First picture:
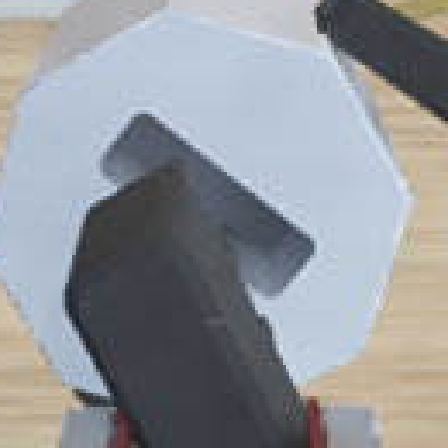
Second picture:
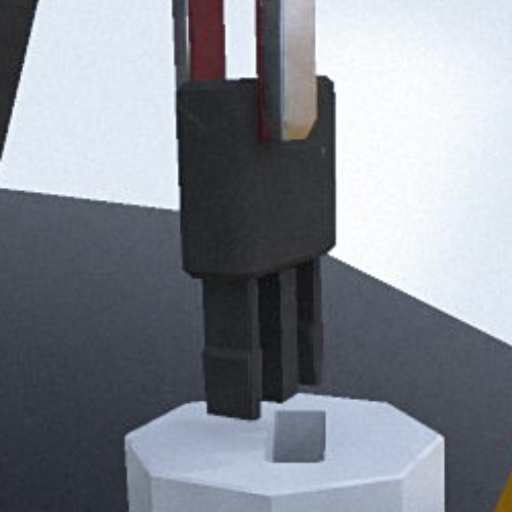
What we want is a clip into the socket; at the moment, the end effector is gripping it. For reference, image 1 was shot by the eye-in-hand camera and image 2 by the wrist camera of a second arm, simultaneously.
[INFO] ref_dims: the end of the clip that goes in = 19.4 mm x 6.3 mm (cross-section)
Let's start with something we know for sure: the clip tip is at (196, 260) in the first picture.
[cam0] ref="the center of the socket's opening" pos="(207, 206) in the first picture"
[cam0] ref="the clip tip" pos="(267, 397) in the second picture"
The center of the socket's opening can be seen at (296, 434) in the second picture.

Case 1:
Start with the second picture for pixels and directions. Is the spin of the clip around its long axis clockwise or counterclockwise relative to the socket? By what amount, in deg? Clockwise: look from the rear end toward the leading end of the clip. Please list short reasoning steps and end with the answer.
Across its leading end, its midline runs from (244, 394) to (290, 400)
Matched to the socket, that would run from (240, 397) to (293, 397)
So it's rolled about 25° clockwise
Final answer: Clockwise, 25 degrees
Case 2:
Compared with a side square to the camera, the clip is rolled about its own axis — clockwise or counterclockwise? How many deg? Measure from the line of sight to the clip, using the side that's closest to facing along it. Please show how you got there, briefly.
Across its leading end, its midline runs from (244, 394) to (290, 400)
Square to the camera, that would run from (240, 398) to (293, 397)
So it's rolled about 29° clockwise
Final answer: Clockwise, 29 degrees
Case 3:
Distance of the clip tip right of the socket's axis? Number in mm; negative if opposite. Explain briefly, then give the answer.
Leading end at (267, 397), socket at (296, 434)
Gap along the axis ≈ 5.0 mm
Pushed straight in, it lands at (268, 438)
Its miss has a component of 28.1 px left
Scale that way ≈ 8.37 px/mm
Offset = 28.1 / 8.37 = 3.4 mm
Final answer: -3.4
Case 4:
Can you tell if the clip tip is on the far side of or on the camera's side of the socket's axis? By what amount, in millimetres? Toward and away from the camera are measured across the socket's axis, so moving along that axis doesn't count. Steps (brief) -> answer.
The second picture: leading end at (267, 397), socket at (296, 434)
The first picture: leading end at (196, 260), socket at (207, 206)
Let g be the gap along the axis, d the offset away from the second picture's camera, and s the offset to the right in the second picture
s ≈ -3.4 mm
In the second picture it looks 4.4 mm out along the axis: 0.95 g + 0.31 d = 4.4
In the first picture it looks -0.8 mm across the axis (right is positive): -0.84 d + 0.54 s = -0.8
Solving: g = 5.0 mm, d = -1.2 mm
Final answer: Camera's side, 1.2 mm
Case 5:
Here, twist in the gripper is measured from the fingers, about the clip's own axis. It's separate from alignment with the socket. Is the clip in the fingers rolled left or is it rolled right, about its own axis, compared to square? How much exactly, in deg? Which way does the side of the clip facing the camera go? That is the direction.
Right, 26 degrees
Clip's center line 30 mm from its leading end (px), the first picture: (193, 375)
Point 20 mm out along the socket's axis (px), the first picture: (205, 269)
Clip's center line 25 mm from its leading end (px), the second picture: (261, 187)
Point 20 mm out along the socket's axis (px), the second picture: (292, 271)
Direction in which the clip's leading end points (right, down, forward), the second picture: [0.05, 0.98, 0.21]
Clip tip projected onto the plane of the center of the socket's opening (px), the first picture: (197, 245)
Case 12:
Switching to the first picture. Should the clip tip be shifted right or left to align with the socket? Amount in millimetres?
Right, 0.9 mm
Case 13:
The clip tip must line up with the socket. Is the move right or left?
Right
